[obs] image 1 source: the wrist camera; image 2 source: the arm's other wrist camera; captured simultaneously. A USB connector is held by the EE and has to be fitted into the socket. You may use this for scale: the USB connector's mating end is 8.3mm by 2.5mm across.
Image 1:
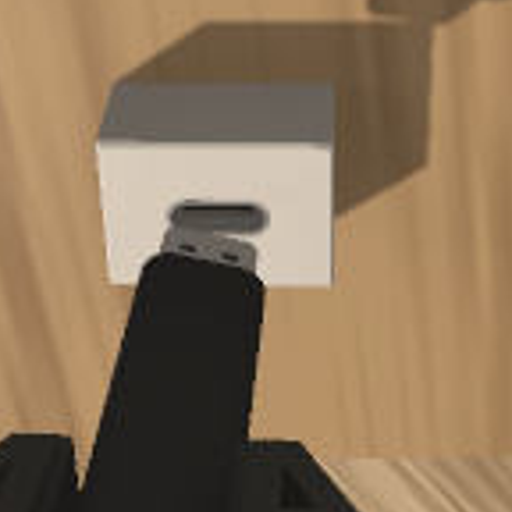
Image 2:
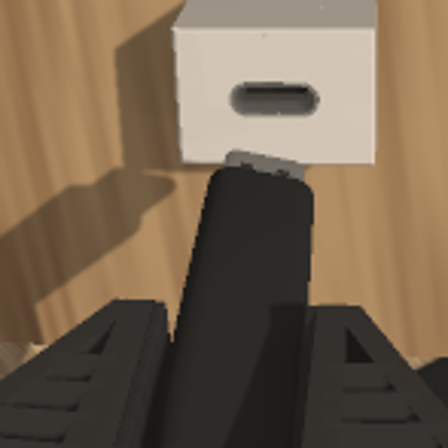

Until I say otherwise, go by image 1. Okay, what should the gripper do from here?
Swing the USB connector's tail end 2° away from the camera, pivoting on its tip. Turn it 13° counterclockwise, as seen from its tail end. Move the USB connector 3.5 mm away from the camera. Then slide it straight in.
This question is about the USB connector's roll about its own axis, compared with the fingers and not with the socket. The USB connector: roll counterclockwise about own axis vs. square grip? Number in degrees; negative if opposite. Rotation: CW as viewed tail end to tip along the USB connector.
-13
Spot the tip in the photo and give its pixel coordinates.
[210, 244]
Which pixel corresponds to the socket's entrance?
[217, 218]
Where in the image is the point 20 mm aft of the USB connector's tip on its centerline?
[183, 385]
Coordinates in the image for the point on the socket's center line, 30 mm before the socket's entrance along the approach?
[190, 433]
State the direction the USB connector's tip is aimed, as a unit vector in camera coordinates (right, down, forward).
[0.03, -0.36, 0.93]
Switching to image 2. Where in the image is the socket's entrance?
[274, 99]
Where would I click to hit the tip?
[264, 165]
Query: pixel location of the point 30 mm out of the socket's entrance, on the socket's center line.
[242, 227]
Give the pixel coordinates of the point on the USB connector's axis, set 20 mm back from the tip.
[249, 269]
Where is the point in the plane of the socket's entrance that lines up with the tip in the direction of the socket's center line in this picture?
[273, 128]
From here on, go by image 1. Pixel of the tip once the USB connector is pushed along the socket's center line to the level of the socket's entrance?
[218, 186]
